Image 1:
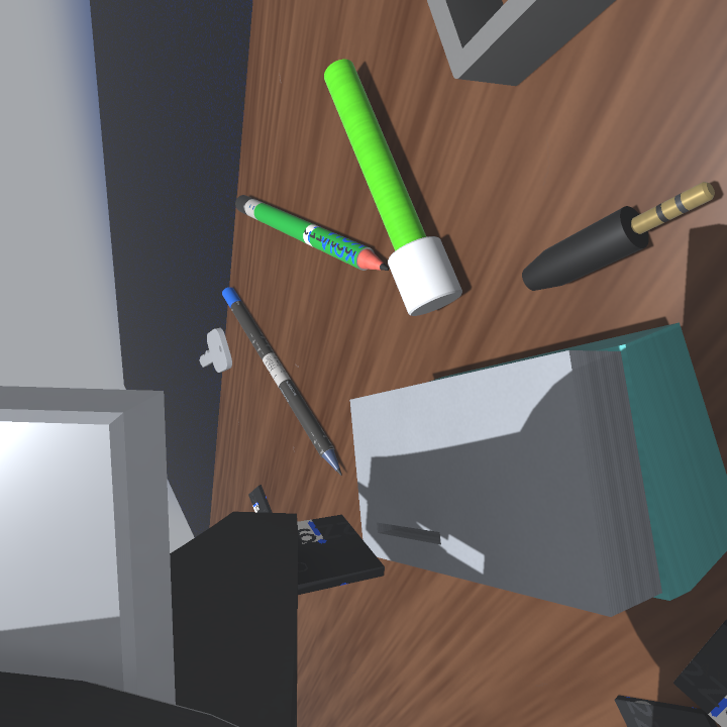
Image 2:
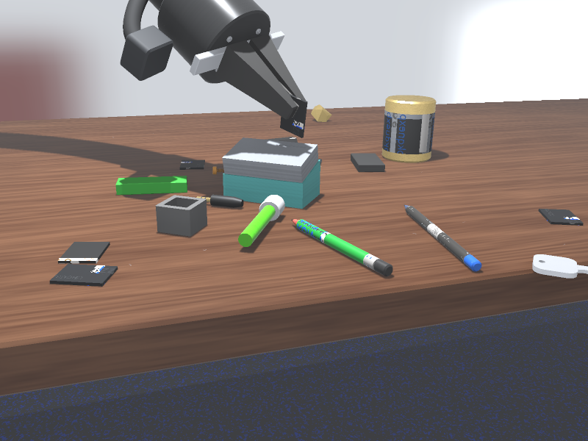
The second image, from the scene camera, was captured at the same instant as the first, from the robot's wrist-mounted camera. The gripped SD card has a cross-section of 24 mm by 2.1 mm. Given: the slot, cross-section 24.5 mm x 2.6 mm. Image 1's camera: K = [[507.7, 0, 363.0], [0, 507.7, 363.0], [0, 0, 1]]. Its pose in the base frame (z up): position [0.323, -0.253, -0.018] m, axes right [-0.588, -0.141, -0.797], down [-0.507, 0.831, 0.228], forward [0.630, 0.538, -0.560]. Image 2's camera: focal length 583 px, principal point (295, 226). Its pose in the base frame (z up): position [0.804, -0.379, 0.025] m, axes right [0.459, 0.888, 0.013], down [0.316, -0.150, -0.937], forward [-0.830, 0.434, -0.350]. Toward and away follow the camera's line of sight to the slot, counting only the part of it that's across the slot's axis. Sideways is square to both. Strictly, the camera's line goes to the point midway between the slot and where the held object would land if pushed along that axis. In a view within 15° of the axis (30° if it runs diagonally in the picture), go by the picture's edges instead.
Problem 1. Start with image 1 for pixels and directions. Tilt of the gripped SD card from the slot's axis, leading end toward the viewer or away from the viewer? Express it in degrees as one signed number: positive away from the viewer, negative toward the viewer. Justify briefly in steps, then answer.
If it were straight, the gripped SD card would be seen about 60° from end-on
It's seen about 69° from end-on
Its rear end leans 69 - 60 = 9° away from the viewer, so its leading end points toward the viewer
Final answer: -9

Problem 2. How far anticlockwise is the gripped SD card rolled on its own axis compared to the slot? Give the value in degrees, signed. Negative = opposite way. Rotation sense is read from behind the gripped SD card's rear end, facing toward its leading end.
-19

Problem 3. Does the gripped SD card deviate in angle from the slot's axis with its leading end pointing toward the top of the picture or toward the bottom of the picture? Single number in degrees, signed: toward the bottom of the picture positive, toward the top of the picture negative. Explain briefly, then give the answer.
Leading end at (361, 542)
10 mm back along its center line: (318, 550)
If it were straight, that would be at (321, 551)
The difference has a component of 1.6 px toward the top of the picture
At about 4.98 px/mm, that's 1.6 / 4.98 = 0.3 mm
Its rear end leans asin(0.3 / 10) = 2° that way, so its leading end points toward the bottom of the picture
Final answer: +2
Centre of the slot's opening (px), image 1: (406, 532)
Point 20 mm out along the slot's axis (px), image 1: (331, 549)
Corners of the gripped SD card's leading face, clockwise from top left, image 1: (342, 514), (385, 566), (384, 575), (342, 522)
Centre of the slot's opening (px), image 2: (292, 146)
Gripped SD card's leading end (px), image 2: (291, 132)
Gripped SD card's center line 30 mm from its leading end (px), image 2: (295, 99)
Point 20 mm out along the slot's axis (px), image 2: (290, 124)
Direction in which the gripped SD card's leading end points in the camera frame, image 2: [-0.10, 0.80, 0.59]
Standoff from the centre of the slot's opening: 12.3 mm
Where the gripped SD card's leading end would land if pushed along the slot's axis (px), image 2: (292, 146)
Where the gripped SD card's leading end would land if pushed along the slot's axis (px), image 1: (405, 532)

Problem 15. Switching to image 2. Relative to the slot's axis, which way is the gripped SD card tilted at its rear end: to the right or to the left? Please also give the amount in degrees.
Right, 9°

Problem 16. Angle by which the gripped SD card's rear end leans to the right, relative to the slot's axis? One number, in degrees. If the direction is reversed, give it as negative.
+9
